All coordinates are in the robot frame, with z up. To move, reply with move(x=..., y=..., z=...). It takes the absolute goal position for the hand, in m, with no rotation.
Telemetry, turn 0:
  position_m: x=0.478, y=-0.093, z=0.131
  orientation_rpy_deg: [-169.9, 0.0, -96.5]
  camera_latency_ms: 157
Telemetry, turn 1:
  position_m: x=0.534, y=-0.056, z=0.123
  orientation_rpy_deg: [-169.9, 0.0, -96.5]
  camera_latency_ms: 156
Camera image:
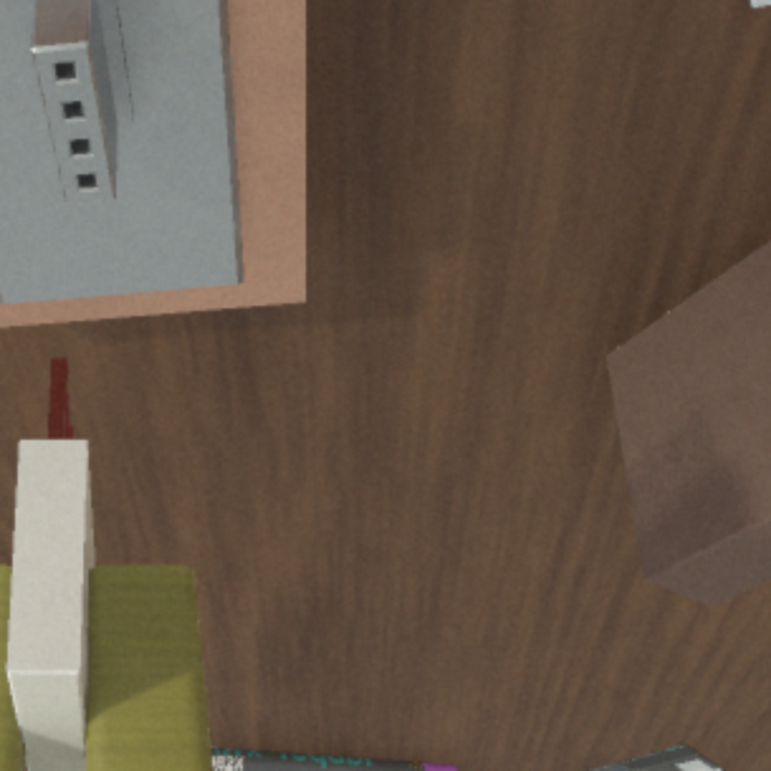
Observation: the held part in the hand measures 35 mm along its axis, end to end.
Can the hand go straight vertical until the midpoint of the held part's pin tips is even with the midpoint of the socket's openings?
move(x=0.534, y=-0.056, z=0.083)

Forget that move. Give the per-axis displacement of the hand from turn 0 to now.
x=0.056, y=0.037, z=-0.008

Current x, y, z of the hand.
x=0.534, y=-0.056, z=0.123
